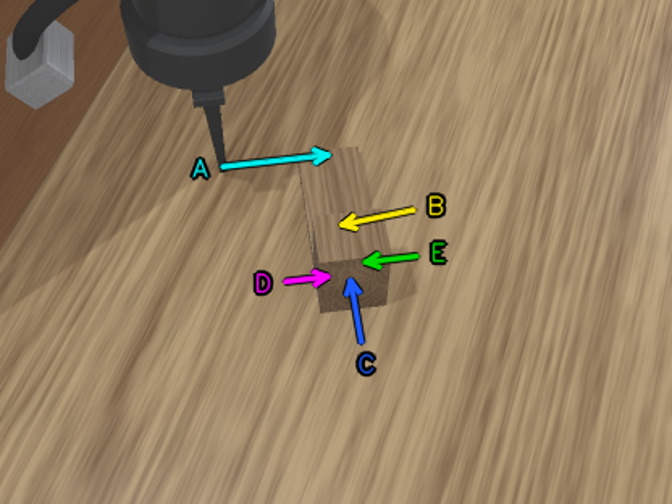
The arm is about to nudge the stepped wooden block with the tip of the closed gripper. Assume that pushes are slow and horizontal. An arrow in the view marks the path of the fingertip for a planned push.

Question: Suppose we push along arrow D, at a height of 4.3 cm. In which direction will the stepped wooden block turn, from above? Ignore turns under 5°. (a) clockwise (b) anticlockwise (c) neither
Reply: b
